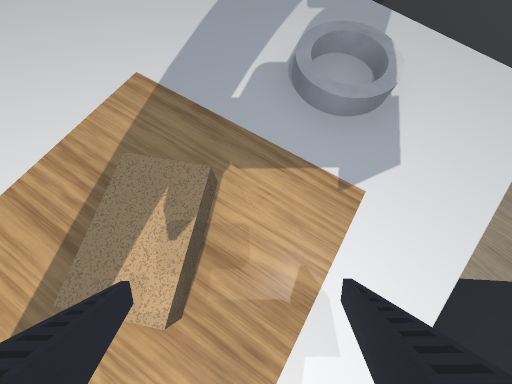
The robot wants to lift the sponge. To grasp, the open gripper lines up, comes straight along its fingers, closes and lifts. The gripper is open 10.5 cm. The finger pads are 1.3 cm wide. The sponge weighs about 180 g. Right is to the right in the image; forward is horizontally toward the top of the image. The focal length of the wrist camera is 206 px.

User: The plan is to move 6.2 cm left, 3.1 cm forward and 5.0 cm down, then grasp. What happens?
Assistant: It's held firmly, and lifts cleanly.

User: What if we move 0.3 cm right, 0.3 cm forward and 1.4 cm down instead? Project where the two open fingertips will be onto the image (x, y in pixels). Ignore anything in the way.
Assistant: [151, 282] and [336, 280]

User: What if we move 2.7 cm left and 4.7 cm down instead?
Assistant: [131, 284] and [277, 282]

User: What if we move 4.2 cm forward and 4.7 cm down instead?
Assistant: [177, 226] and [310, 225]

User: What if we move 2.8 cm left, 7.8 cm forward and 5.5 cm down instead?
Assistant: [153, 186] and [272, 185]

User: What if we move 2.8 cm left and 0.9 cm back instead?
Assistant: [69, 313] and [286, 311]

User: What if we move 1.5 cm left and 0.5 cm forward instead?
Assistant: [103, 281] and [310, 279]

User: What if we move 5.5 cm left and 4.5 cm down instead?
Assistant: [89, 284] and [238, 283]
